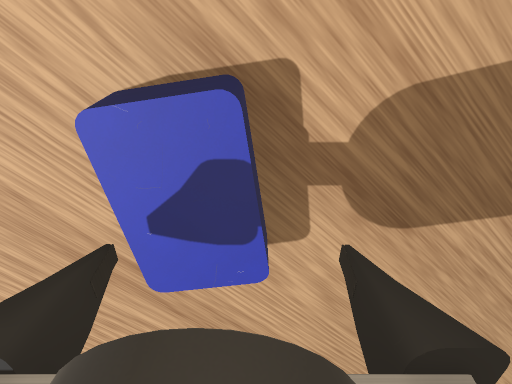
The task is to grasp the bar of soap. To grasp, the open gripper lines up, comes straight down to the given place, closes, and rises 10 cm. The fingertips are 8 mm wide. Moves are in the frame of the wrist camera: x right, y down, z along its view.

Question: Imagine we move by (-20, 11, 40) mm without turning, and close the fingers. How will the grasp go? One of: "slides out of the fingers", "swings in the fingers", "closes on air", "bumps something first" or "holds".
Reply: holds

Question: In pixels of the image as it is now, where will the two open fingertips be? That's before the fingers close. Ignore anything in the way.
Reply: (113, 257) and (281, 257)

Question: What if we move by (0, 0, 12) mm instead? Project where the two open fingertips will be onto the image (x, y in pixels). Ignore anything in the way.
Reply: (129, 246) and (332, 246)

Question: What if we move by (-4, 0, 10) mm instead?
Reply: (118, 247) and (325, 247)

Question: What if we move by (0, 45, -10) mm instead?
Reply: (103, 381) and (347, 381)
